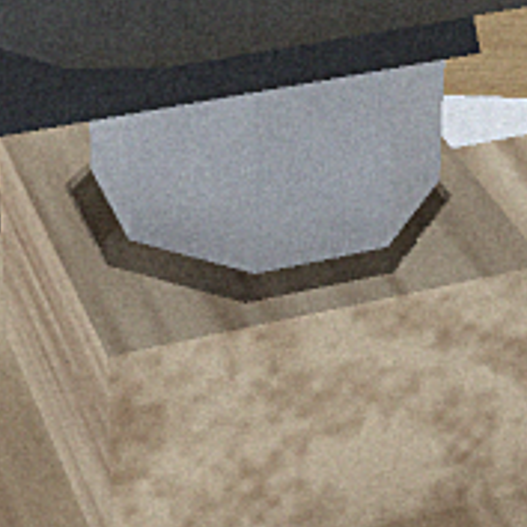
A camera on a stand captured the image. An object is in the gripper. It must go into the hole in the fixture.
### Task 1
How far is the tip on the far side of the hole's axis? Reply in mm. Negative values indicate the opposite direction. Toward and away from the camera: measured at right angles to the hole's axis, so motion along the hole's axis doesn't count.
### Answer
0.3

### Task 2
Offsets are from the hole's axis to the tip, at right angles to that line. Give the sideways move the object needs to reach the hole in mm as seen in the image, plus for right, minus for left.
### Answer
-0.7 mm
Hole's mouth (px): [257, 191]
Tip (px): [265, 175]
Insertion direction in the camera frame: [-0.02, 0.88, 0.47]
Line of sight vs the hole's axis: 58°
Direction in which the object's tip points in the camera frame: [-0.02, 0.88, 0.47]
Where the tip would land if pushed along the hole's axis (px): [265, 189]
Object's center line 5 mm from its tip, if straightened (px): [265, 128]
